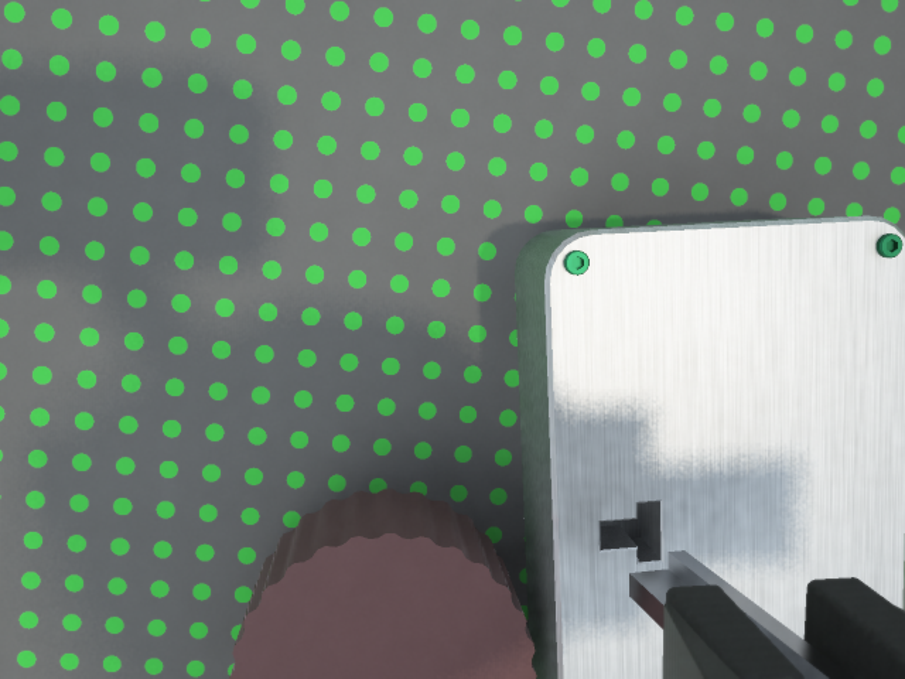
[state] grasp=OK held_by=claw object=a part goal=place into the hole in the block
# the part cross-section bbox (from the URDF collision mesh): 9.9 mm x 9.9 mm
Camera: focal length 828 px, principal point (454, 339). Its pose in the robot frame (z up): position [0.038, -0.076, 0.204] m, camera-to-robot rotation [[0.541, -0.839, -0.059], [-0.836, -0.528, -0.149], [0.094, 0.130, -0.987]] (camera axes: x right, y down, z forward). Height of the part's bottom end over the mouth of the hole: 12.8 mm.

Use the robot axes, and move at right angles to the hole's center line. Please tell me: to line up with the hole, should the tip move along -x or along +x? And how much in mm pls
+x, 2.6 mm
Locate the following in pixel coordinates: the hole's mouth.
(631, 534)
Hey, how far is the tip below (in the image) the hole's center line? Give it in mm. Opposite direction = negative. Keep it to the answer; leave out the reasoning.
3.3
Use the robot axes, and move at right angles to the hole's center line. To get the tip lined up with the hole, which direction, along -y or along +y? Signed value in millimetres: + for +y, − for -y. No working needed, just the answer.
2.0
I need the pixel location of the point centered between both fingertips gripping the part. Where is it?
(760, 652)
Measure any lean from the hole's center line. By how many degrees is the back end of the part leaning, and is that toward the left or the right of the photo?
7°, toward the right.
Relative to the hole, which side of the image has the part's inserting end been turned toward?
Left
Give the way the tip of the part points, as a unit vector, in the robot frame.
[-0.08, 0.10, -0.99]
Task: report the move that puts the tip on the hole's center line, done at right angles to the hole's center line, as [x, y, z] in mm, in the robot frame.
[2.6, 2.0, 0.0]
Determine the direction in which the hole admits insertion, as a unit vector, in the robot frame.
[0.00, 0.00, -1.00]
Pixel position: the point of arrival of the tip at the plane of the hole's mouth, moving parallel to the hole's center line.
(632, 551)
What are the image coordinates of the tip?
(655, 580)
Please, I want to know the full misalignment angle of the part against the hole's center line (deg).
7°
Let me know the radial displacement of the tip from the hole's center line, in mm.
3.3 mm
